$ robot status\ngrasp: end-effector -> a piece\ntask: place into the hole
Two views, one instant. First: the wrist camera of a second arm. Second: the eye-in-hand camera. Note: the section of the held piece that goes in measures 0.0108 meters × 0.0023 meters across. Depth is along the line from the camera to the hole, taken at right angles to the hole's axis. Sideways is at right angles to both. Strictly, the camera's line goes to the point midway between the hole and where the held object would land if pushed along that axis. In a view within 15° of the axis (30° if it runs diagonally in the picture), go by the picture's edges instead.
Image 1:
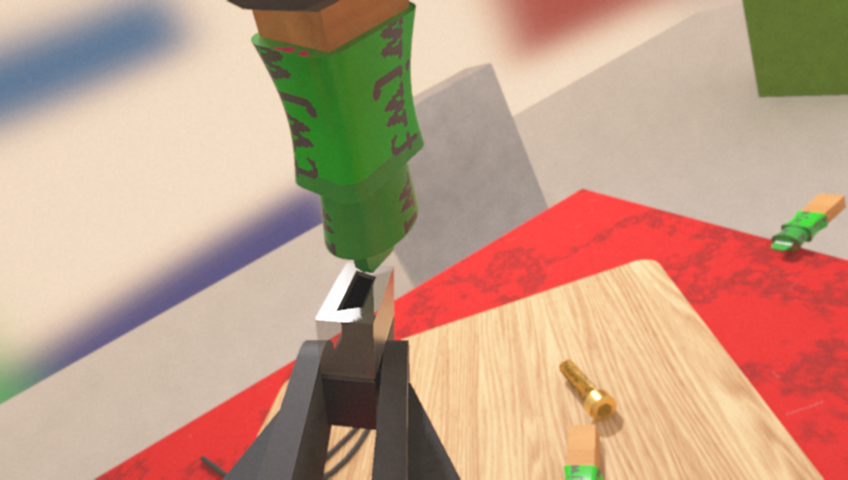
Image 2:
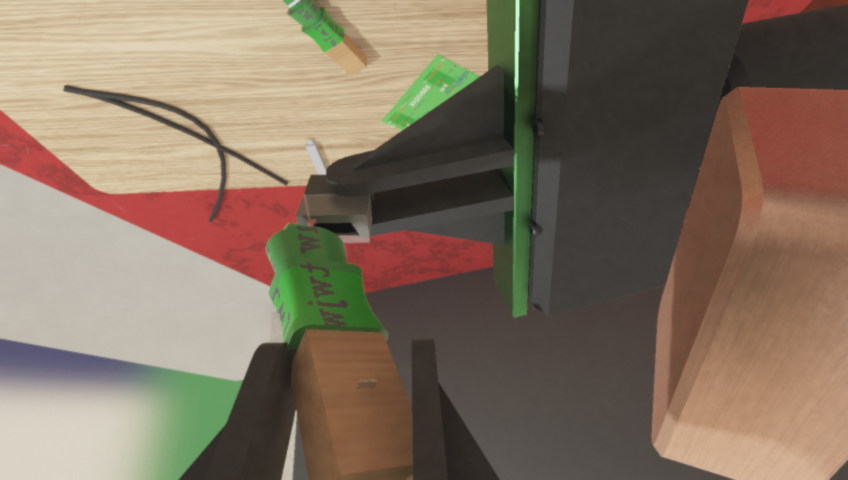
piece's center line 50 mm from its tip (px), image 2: (344, 377)
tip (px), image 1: (379, 260)
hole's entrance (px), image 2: (333, 229)
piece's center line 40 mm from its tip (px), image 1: (342, 48)
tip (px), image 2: (300, 227)
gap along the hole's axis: 1.8 mm

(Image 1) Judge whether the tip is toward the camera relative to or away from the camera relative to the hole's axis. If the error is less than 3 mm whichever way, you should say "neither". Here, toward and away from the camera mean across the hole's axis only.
away

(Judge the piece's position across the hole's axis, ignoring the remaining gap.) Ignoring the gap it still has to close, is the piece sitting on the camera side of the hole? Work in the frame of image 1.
No

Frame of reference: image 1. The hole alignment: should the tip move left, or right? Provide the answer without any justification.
left

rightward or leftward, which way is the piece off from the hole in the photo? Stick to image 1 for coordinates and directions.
rightward

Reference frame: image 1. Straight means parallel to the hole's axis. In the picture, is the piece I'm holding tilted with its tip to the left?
No
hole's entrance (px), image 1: (358, 290)
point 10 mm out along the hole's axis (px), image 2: (328, 251)
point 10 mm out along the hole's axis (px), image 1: (356, 238)

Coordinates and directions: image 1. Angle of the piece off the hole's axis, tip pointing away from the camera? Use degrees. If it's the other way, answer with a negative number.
19

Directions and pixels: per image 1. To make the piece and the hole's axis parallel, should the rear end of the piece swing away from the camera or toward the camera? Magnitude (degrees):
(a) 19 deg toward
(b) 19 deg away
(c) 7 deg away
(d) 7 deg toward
b
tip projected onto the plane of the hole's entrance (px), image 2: (301, 223)
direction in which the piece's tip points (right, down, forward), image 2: [-0.36, -0.58, 0.73]

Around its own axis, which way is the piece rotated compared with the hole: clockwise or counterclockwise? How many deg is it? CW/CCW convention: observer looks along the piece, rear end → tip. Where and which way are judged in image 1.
clockwise, 26 deg
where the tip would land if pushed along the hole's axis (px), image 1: (379, 268)
